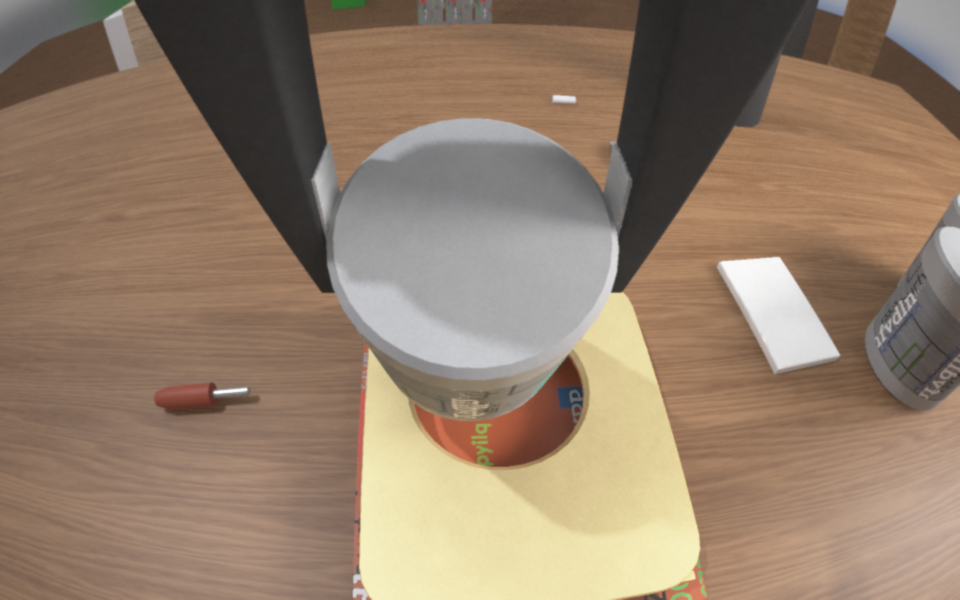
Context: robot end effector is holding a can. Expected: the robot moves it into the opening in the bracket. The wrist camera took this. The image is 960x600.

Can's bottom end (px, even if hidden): (469, 330)
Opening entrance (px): (499, 385)
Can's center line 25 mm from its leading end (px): (470, 308)
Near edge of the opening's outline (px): (497, 464)
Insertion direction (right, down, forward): [0.00, 0.65, 0.76]
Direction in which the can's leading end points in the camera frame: [-0.02, 0.33, 0.94]
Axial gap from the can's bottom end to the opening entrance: 22 mm

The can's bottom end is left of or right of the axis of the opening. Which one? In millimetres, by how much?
12 mm left

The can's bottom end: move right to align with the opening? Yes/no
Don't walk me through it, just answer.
Yes

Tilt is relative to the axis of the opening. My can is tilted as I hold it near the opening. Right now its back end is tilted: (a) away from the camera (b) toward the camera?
b

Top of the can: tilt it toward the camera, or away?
Away

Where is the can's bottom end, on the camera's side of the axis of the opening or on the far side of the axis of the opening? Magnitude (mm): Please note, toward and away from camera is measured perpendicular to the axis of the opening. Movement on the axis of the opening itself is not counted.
9 mm to the far side

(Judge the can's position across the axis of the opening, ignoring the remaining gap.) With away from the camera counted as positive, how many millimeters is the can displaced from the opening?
9 mm
